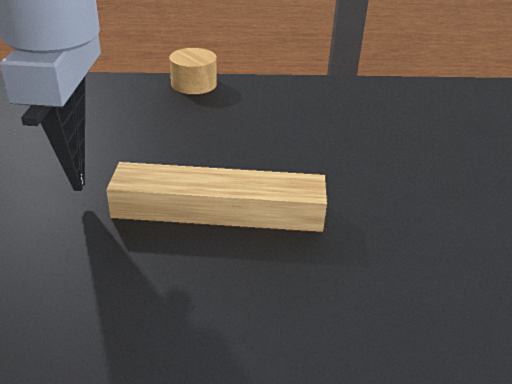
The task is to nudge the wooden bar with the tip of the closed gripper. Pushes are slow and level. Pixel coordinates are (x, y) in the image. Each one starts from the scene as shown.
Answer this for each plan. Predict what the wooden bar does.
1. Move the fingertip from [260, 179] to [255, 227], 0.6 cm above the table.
It slides, and turns clockwise by about 35° (seen from above).
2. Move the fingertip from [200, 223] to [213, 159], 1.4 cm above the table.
It slides, and turns clockwise by about 45° (seen from above).
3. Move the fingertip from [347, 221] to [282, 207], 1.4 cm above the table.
It slides along with almost no turn.
